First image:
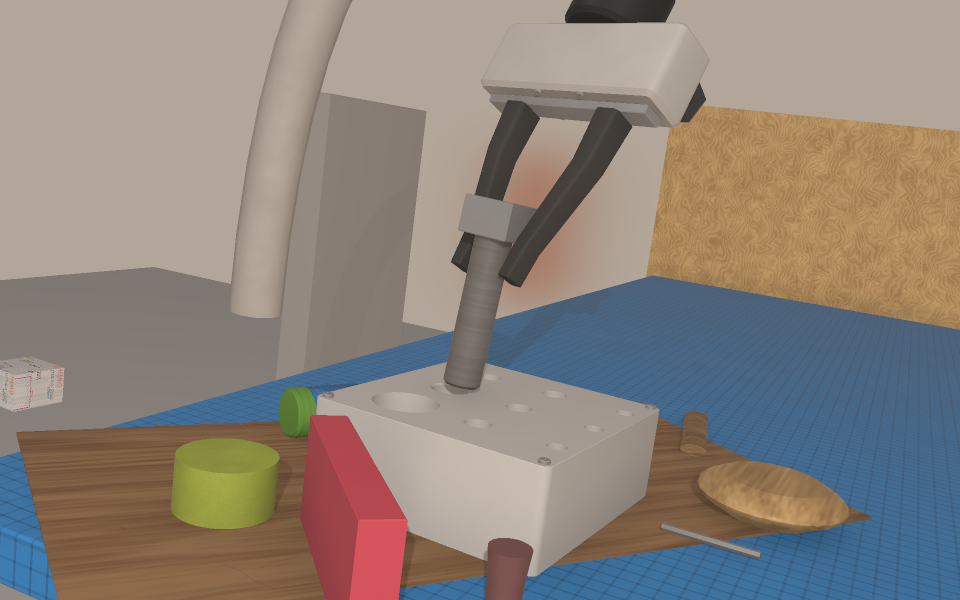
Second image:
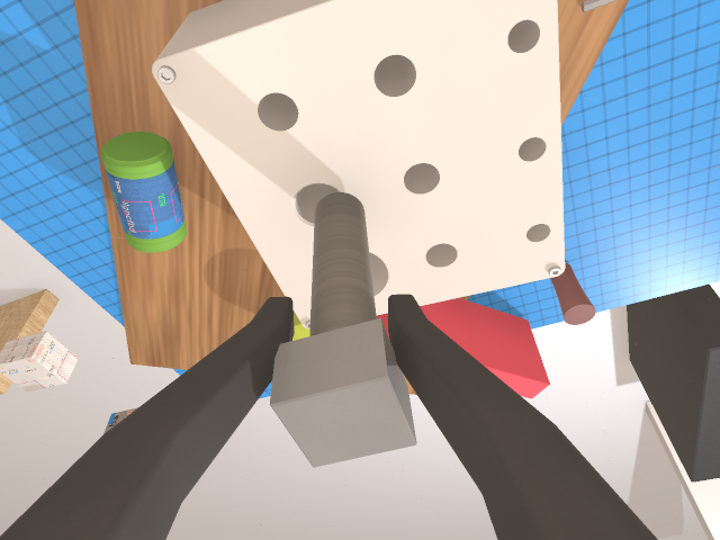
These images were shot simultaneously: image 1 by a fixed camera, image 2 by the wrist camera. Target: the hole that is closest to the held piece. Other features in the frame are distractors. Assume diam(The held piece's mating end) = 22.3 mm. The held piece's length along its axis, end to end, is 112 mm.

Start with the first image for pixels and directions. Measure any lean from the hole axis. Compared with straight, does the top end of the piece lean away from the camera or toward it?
away
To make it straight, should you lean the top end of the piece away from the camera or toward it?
toward
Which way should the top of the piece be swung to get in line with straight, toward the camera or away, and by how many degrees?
Toward the camera, 3°
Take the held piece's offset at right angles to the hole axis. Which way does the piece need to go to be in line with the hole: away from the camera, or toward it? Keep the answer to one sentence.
It needs to go away from the camera.
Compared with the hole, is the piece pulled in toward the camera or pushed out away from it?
Pulled in
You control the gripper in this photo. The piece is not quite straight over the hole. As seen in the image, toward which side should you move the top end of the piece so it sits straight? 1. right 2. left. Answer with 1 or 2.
2
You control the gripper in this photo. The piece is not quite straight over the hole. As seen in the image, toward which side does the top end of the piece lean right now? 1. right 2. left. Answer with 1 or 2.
1
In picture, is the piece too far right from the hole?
Yes
